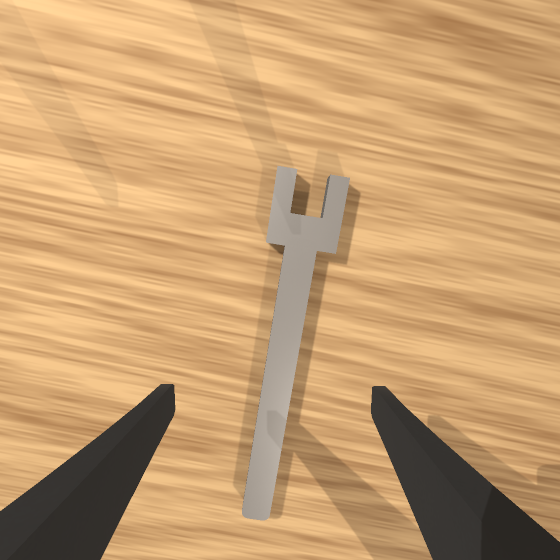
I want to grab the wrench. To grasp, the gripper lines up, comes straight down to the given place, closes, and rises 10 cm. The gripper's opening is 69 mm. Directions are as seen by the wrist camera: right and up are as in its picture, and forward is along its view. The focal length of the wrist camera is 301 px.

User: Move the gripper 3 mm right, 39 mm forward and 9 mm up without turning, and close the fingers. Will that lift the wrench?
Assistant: No

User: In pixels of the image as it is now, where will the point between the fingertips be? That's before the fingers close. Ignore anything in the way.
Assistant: [280, 348]

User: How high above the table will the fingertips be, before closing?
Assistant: 13 mm

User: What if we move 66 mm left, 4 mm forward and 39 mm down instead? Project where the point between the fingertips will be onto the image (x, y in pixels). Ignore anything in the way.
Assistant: [93, 499]

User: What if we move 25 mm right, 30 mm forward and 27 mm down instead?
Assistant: [330, 431]
